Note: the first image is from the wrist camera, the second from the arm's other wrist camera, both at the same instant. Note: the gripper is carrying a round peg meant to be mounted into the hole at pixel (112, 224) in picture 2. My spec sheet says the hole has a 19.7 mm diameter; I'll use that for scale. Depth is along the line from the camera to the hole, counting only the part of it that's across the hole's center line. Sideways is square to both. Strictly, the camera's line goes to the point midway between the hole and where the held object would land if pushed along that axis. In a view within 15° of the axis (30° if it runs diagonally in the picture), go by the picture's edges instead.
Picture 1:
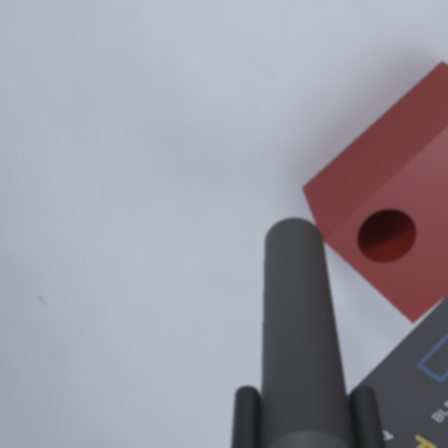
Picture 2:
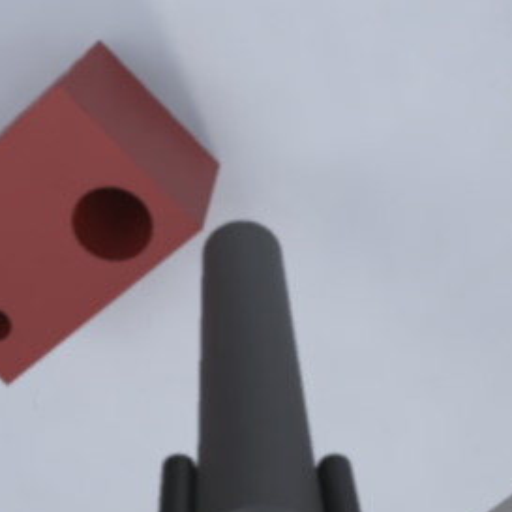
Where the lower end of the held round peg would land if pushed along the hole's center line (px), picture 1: [291, 233]
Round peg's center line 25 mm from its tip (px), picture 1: [296, 286]
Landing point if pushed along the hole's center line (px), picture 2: [243, 242]
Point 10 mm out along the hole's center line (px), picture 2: [102, 244]

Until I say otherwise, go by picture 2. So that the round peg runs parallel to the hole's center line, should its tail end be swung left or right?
Left

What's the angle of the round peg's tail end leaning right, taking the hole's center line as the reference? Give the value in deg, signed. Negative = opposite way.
6

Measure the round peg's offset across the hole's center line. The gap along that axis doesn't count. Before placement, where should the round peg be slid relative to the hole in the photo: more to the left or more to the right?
It should be slid more to the left.
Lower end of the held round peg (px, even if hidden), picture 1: [293, 240]
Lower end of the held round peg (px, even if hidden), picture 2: [241, 252]
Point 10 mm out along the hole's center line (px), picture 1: [396, 252]
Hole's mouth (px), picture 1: [386, 236]

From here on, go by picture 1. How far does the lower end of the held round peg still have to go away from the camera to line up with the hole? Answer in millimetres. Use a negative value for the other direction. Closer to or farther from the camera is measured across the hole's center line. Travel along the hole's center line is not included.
14.7

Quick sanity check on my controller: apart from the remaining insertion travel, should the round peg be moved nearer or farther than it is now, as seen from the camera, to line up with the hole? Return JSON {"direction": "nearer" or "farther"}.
{"direction": "farther"}
